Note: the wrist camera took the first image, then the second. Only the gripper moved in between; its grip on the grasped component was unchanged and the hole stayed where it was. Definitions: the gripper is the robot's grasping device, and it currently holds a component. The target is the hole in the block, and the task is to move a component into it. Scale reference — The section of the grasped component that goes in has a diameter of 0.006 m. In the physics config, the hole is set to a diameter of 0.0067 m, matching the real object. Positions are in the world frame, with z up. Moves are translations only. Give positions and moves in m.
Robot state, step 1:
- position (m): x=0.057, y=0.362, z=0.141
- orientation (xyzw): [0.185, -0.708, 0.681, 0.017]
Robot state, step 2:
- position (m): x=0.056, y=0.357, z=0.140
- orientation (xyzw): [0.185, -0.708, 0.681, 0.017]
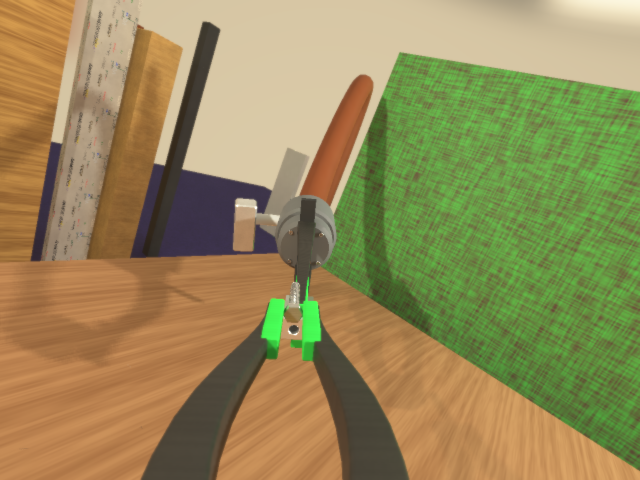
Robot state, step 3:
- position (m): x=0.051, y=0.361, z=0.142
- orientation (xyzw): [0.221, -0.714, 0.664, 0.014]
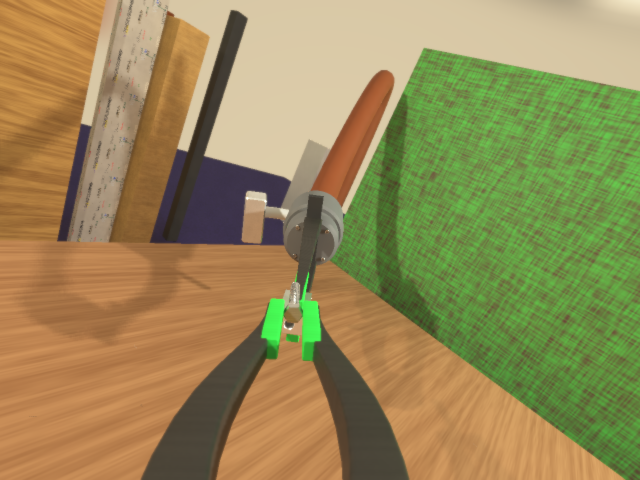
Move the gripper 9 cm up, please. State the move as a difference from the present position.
x=0.000, y=0.000, z=0.090
